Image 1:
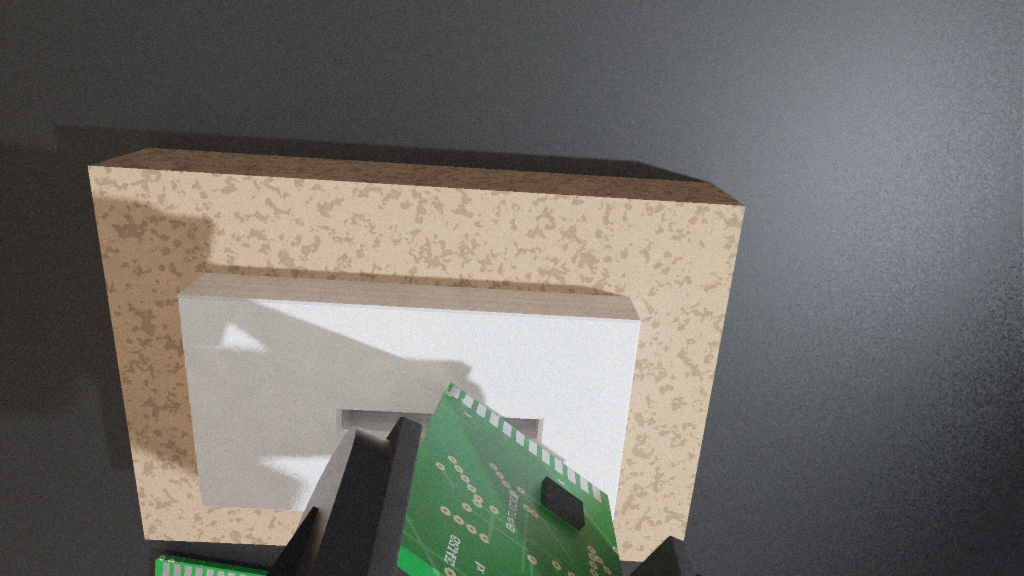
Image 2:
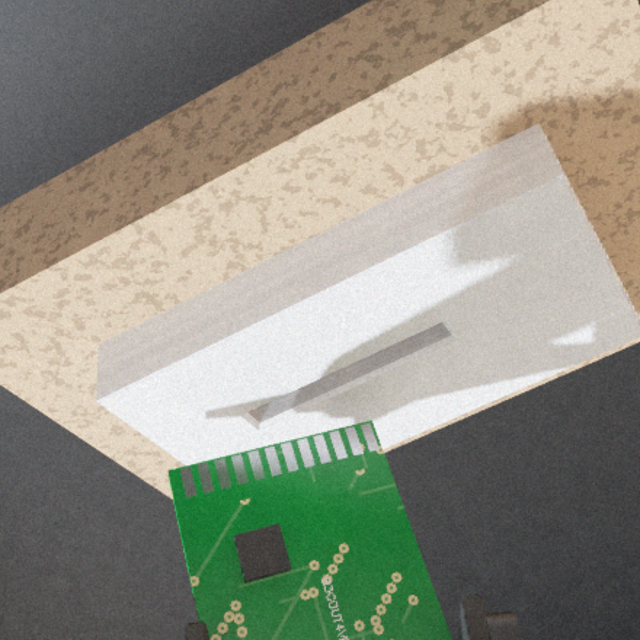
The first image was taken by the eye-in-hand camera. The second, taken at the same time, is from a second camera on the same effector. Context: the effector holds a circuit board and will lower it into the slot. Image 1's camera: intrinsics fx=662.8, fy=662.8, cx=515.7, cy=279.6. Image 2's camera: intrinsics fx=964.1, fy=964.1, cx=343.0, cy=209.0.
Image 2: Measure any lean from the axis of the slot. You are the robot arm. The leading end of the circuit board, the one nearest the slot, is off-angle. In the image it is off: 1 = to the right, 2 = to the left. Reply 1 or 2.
2
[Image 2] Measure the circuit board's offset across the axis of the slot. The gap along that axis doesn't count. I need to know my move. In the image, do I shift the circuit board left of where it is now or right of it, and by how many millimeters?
Right of it, 10.2 mm
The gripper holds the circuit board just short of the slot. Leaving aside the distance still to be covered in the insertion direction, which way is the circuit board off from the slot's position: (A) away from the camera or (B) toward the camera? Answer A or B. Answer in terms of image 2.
A
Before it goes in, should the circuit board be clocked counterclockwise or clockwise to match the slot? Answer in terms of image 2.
counterclockwise
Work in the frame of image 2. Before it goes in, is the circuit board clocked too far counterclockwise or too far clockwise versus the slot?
clockwise
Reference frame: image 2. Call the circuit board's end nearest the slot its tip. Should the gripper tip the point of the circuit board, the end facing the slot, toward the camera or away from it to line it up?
Away from it
